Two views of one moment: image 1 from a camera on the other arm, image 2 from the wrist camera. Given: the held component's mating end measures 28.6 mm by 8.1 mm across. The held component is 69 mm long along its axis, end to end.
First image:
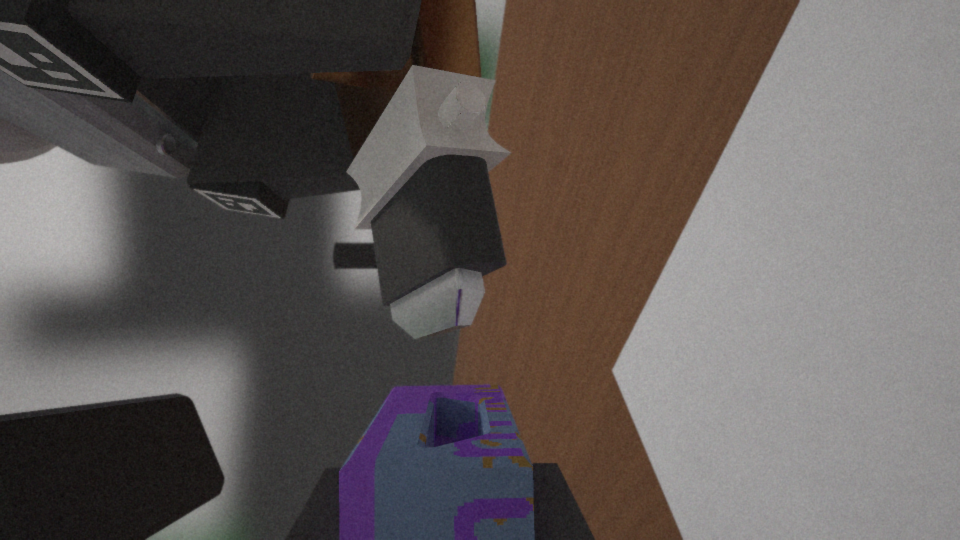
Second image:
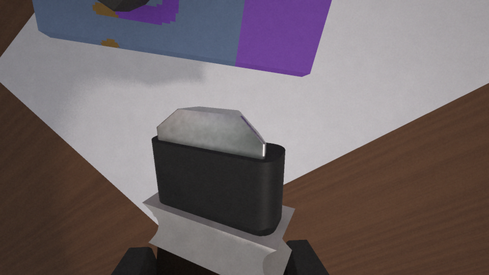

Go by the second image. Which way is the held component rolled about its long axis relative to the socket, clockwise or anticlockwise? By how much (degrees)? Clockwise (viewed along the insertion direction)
Anticlockwise, 29.5°

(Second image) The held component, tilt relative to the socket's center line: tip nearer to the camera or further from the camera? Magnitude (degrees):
Further, 10.1°

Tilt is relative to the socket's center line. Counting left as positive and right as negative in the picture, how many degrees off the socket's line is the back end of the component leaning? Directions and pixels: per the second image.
-8.4°

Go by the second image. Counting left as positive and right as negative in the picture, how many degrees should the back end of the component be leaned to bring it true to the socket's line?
8.4°

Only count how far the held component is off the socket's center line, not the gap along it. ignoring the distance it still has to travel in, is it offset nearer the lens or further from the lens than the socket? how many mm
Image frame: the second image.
nearer the lens, 2 mm

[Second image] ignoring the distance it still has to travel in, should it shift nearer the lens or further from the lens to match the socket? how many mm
further from the lens, 2 mm
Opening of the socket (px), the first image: [456, 413]
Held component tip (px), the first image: [445, 331]
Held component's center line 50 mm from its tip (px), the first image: [402, 80]
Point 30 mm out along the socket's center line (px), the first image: [453, 227]
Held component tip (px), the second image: [212, 110]
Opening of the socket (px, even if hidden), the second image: [188, 47]
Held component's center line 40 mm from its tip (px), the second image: [218, 249]
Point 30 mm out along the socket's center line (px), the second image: [181, 165]
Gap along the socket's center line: 13 mm
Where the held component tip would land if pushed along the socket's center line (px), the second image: [219, 53]
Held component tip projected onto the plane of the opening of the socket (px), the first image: [445, 403]

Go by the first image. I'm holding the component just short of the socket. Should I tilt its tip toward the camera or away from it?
Away from the camera.
